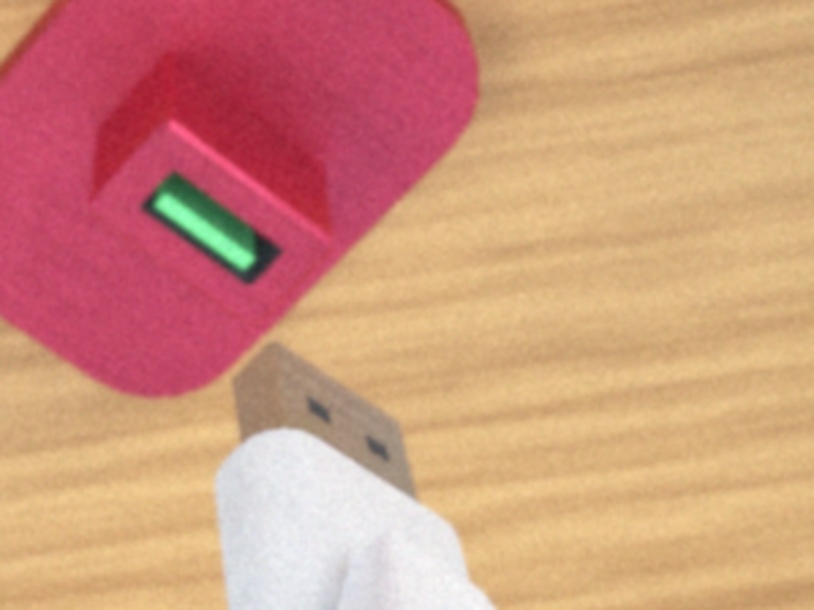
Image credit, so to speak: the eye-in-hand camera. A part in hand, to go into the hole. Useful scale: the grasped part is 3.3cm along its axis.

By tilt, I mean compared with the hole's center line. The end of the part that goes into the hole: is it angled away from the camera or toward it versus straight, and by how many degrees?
Toward the camera, 2°

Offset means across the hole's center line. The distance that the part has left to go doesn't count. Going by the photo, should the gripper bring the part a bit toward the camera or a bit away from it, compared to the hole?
A bit away from the camera, 3.0 mm.

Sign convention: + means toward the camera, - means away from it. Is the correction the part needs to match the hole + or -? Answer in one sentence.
The correction is -.

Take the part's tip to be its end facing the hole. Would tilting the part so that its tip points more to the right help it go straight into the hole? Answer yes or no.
yes

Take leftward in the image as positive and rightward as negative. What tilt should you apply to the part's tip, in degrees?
-4°

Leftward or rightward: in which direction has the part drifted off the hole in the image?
Rightward

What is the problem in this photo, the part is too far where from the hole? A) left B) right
B

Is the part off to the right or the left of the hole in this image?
The right
